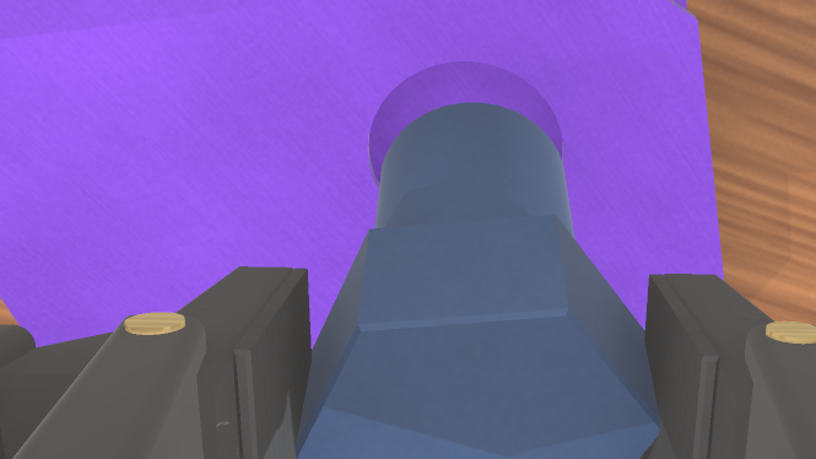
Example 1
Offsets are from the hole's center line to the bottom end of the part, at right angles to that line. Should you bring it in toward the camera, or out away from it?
Out away from it
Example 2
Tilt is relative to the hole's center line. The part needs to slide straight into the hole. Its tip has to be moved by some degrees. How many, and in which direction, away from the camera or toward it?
3 degrees, away from the camera.
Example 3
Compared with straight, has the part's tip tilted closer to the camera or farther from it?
Closer to the camera.
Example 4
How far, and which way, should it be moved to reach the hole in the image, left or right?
1.1 mm left
